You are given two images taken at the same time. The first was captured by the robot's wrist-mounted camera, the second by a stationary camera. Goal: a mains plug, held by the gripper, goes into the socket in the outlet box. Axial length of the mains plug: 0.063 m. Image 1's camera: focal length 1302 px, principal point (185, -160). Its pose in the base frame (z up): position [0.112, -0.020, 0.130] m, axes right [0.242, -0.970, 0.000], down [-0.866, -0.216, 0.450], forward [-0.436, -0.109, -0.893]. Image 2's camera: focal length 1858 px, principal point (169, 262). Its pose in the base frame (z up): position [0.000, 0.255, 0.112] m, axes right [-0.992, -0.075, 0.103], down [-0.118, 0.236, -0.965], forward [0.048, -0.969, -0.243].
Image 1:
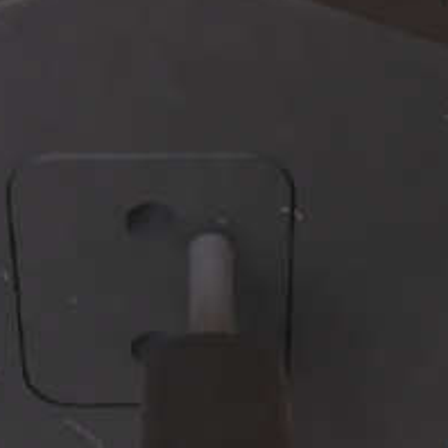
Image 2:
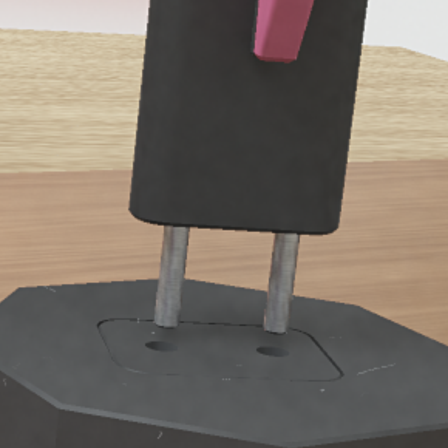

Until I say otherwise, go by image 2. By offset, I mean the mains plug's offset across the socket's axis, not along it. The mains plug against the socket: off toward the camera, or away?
away
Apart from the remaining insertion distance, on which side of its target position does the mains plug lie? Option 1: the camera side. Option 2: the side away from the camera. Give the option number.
2
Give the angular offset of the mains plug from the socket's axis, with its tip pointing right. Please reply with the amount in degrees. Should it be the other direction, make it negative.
0
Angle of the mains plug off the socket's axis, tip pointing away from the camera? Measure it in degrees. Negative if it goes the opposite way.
0
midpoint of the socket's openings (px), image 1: (153, 287)
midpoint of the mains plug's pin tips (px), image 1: (209, 310)
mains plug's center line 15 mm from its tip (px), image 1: (212, 426)
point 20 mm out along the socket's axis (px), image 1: (148, 443)
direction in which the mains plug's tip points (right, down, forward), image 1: [0.00, -0.45, 0.89]
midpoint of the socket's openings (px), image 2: (217, 348)
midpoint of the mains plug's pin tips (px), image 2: (221, 328)
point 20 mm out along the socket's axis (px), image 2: (231, 232)
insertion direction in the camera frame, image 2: [-0.10, 0.96, 0.24]
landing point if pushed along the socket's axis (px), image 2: (220, 338)
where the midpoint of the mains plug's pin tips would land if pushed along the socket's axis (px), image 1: (209, 298)
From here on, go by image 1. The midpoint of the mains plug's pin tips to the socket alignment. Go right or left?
left
